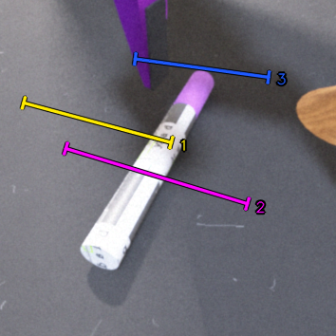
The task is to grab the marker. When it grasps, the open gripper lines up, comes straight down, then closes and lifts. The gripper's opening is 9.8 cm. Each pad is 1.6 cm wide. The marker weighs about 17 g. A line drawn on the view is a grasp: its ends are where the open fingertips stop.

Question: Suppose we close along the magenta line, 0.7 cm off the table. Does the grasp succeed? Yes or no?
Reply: Yes
